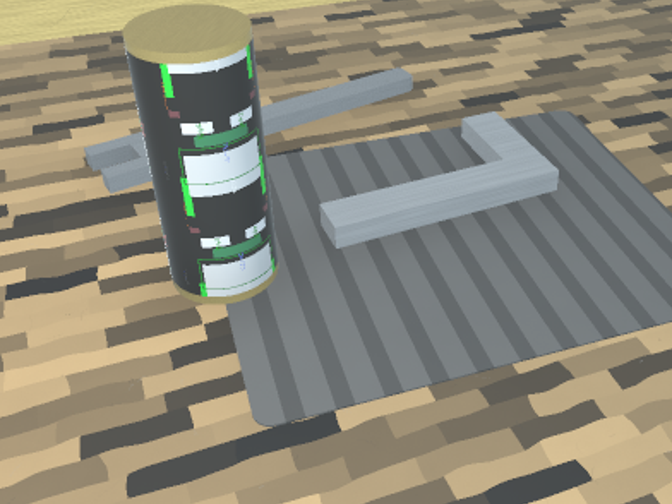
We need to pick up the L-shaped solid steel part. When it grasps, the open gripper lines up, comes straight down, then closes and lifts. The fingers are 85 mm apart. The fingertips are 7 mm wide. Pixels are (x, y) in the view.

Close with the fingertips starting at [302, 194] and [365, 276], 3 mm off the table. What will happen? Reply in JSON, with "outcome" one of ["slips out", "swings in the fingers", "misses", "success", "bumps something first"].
{"outcome": "swings in the fingers"}
